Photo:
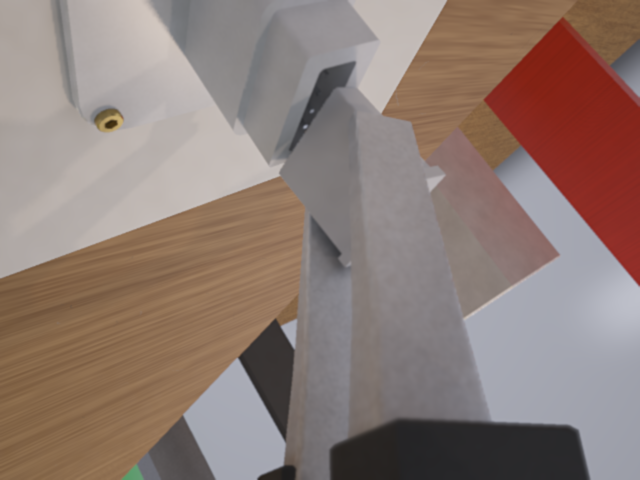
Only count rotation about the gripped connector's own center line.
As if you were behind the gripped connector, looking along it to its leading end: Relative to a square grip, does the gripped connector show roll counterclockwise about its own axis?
no
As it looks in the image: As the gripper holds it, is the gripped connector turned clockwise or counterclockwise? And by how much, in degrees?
clockwise, 21°
